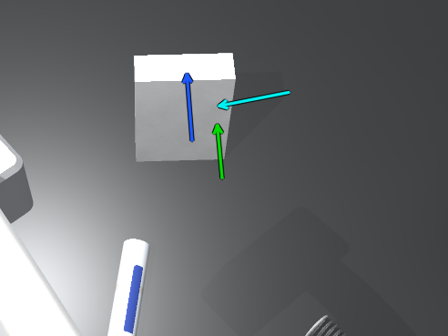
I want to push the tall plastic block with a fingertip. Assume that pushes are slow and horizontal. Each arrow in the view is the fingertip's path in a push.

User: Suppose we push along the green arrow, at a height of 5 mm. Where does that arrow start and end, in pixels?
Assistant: From (222, 177) to (217, 125)

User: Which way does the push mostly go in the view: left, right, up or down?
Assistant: up

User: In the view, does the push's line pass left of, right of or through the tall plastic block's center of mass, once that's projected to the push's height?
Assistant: Right of it

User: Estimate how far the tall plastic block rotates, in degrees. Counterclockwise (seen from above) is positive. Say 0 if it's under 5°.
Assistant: 36
